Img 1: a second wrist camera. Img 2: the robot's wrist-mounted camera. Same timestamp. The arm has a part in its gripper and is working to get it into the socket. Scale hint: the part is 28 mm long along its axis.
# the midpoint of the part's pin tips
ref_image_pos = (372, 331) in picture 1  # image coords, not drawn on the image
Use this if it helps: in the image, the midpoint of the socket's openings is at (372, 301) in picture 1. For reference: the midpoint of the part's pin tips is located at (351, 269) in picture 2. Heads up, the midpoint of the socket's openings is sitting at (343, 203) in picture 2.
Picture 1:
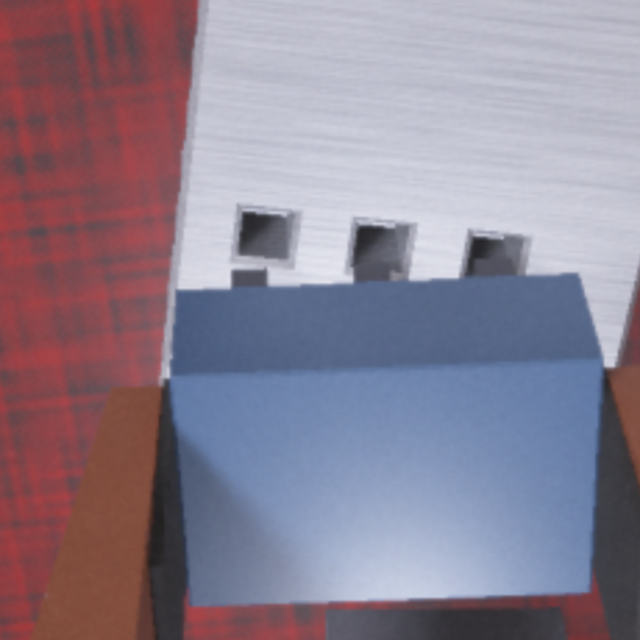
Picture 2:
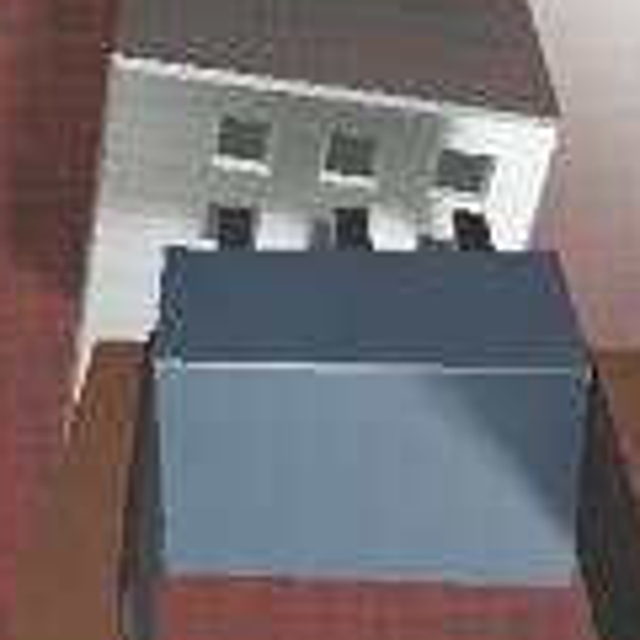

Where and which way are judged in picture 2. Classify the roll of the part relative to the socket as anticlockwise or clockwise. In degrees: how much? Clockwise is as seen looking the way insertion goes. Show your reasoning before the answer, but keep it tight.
Across its leading end, its midline runs from (220, 267) to (483, 270)
Matched to the socket, that would run from (221, 249) to (481, 288)
So it's rolled about 10° anticlockwise
Answer: Anticlockwise, 10 degrees
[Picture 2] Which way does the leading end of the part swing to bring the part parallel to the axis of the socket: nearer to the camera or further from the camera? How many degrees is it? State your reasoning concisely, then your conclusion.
Leading end at (351, 269)
20 mm back along its center line: (362, 409)
If it were straight, that would be at (361, 415)
The difference has a component of 6.0 px nearer to the camera
At about 7.98 px/mm, that's 6.0 / 7.98 = 0.8 mm
Its rear end leans asin(0.8 / 20) = 2° that way, so its leading end points further from the camera
Answer: Nearer, 2 degrees
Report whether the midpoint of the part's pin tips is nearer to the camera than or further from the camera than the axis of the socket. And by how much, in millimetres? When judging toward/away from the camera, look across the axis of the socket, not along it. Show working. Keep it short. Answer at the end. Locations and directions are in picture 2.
Picture 2: leading end at (351, 269), socket at (343, 203)
Picture 1: leading end at (372, 331), socket at (372, 301)
Let g be the gap along the axis, d the offset away from picture 2's camera, and s the offset to the right in picture 2
s ≈ 0.4 mm
In picture 2 it looks 6.8 mm out along the axis: 0.63 g + 0.78 d = 6.8
In picture 1 it looks 3.1 mm out along the axis: 0.45 g - 0.89 d - 0.02 s = 3.1
Solving: g = 9.3 mm, d = 1.2 mm
Answer: Further, 1.2 mm
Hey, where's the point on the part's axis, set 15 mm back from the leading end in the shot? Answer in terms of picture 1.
(379, 410)
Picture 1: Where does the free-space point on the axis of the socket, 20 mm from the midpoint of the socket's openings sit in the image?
(382, 394)
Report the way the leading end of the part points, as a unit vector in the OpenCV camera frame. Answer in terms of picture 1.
[0.02, -0.53, 0.85]
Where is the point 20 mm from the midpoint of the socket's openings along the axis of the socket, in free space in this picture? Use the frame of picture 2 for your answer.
(352, 333)
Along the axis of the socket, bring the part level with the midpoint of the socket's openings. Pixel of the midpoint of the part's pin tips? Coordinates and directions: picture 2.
(347, 211)
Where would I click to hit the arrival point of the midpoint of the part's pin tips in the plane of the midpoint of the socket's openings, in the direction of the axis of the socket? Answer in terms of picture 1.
(367, 290)
